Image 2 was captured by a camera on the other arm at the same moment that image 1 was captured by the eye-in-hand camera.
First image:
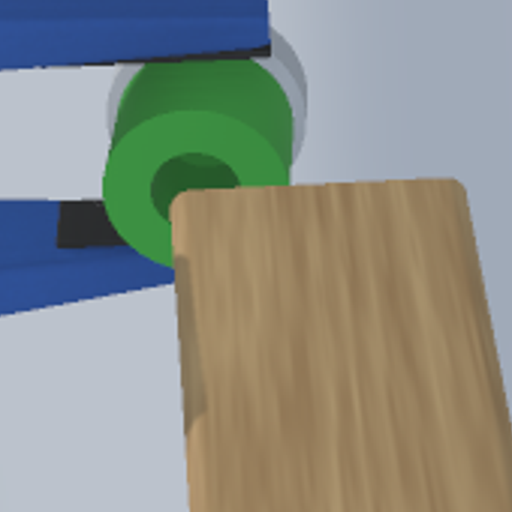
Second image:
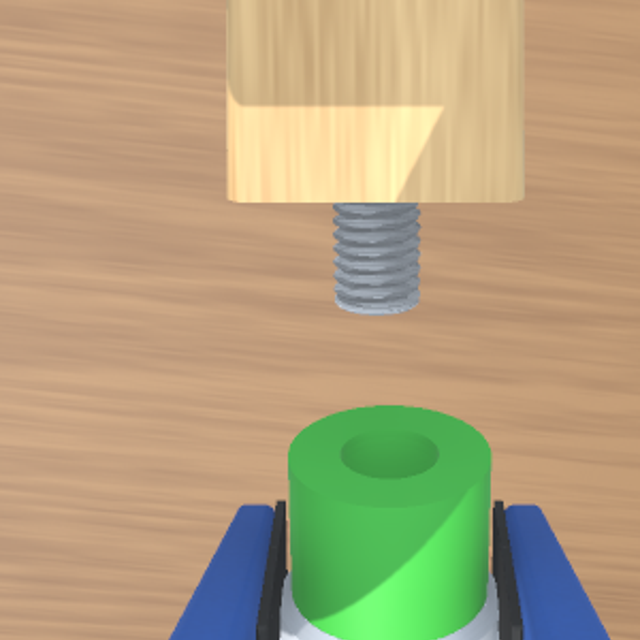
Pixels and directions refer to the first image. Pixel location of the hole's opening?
[196, 192]

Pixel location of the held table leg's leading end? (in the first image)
[312, 231]

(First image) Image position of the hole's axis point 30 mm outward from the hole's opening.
[175, 335]

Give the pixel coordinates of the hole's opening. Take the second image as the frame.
[389, 453]

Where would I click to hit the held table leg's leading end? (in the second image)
[377, 302]

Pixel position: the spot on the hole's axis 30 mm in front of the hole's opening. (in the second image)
[389, 189]

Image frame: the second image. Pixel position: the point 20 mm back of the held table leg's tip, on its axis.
[376, 129]

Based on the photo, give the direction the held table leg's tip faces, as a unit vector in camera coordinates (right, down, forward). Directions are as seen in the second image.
[0.00, 0.96, 0.28]

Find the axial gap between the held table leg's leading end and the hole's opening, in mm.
12

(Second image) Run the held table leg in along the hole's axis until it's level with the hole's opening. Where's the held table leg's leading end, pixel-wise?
[377, 393]

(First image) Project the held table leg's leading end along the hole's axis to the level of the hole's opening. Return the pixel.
[314, 181]

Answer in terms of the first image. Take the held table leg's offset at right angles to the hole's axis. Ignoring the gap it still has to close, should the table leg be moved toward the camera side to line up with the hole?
No

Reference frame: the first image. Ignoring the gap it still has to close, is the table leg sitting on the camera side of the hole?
Yes

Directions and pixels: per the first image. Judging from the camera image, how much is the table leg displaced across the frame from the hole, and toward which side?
14 mm toward the right

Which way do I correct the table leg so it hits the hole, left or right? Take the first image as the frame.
left

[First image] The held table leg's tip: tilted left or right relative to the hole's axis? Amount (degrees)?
5 degrees left

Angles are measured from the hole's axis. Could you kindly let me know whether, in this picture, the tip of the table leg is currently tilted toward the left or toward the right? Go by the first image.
The tip is tilted toward the left.

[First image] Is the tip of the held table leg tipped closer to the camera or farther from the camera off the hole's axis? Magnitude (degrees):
1 degree farther
